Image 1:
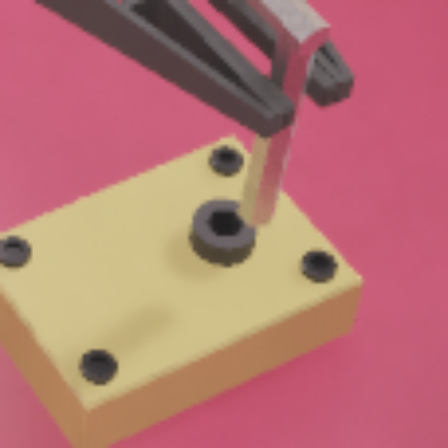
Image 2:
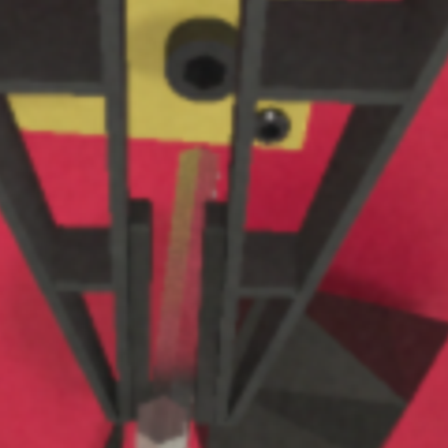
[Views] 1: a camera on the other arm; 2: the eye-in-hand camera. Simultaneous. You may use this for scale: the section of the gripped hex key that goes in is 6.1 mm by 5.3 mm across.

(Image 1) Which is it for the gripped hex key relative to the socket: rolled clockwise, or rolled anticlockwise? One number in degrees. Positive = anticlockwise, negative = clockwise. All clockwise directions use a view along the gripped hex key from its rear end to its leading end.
3
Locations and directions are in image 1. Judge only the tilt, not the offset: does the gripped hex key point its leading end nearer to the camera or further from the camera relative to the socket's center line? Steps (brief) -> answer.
If it were straight, the gripped hex key would be seen about 41° from end-on
It's seen about 34° from end-on
Its rear end leans 41 - 34 = 7° nearer to the camera, so its leading end points further from the camera
=> Further
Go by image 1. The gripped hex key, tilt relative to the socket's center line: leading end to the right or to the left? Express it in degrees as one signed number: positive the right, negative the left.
-1
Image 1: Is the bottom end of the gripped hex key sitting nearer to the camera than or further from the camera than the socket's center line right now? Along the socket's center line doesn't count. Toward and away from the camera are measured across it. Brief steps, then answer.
Image 1: leading end at (256, 213), socket at (225, 223)
Image 2: leading end at (199, 159), socket at (204, 72)
Let g be the gap along the axis, d the offset away from image 1's camera, and s the offset to the right in image 1
s ≈ 4.7 mm
In image 1 it looks 2.5 mm out along the axis: 0.65 g + 0.76 d - 0.01 s = 2.5
In image 2 it looks 11.2 mm out along the axis: 0.66 g - 0.5 d + 0.56 s = 11.2
Solving: g = 9.4 mm, d = -4.7 mm
=> Nearer
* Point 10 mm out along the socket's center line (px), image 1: (232, 184)
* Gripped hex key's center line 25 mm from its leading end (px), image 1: (277, 126)
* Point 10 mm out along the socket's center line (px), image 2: (203, 125)
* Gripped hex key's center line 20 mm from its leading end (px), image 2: (185, 281)
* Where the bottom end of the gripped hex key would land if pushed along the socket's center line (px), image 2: (200, 109)
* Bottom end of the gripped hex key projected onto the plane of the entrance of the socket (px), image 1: (248, 250)
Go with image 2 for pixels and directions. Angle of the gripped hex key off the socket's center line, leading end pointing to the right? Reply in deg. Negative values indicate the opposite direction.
5
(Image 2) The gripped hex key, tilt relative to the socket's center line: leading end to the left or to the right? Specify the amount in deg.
5° right
